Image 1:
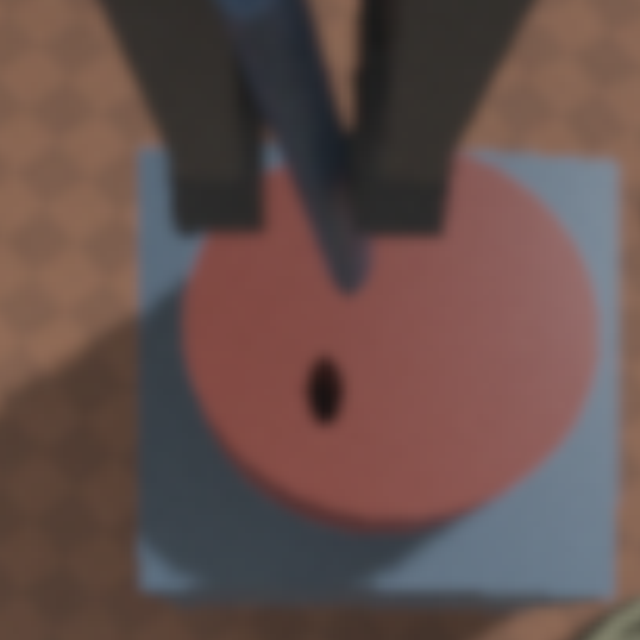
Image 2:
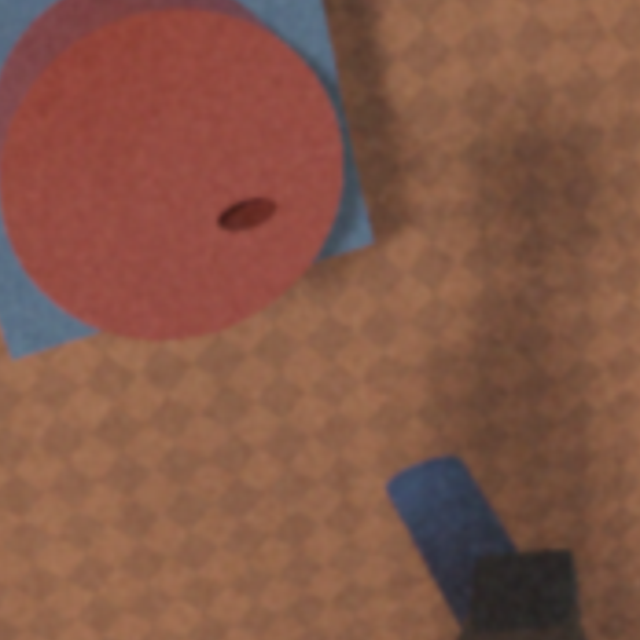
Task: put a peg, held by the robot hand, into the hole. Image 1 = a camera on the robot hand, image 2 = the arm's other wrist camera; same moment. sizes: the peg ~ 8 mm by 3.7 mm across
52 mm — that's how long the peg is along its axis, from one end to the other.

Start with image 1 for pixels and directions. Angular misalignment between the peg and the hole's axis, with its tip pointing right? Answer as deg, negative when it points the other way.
7

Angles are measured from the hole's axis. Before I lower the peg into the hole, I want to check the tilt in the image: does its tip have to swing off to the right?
No

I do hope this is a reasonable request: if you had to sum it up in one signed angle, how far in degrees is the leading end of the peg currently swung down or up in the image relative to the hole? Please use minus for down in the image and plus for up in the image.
-2°

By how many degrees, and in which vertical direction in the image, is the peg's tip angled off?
2° down
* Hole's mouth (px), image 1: (324, 391)
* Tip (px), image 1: (348, 248)
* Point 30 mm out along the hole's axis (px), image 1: (333, 342)
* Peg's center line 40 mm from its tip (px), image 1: (281, 41)
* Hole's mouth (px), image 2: (247, 214)
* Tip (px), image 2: (423, 474)
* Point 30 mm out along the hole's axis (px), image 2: (307, 305)
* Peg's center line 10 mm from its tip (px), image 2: (463, 542)
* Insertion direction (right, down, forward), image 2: [-0.43, -0.29, 0.86]
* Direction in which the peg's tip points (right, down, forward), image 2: [-0.41, -0.41, 0.82]
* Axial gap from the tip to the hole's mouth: 68.4 mm
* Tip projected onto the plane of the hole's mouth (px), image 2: (247, 214)
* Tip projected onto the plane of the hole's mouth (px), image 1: (324, 391)

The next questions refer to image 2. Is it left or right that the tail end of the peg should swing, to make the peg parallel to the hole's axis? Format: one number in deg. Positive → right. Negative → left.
1

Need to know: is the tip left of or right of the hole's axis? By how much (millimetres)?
Right, 0.1 mm
